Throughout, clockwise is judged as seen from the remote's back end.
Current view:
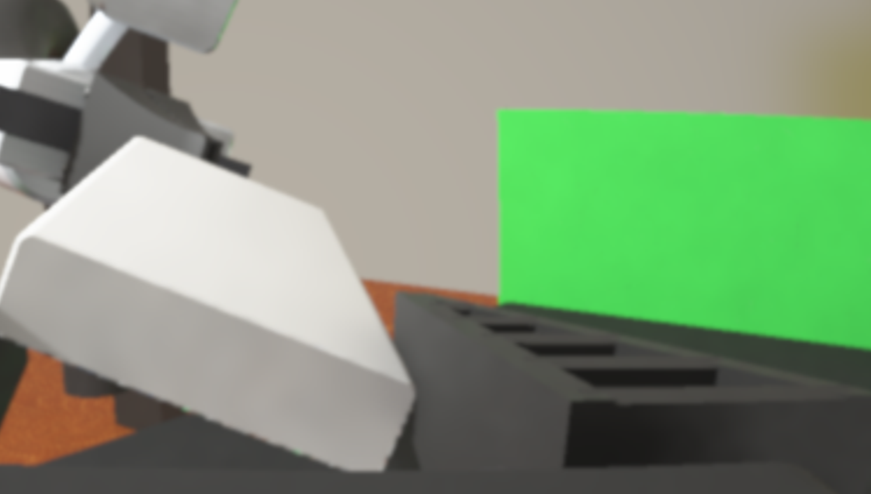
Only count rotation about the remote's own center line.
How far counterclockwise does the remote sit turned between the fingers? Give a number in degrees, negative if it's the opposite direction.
-21
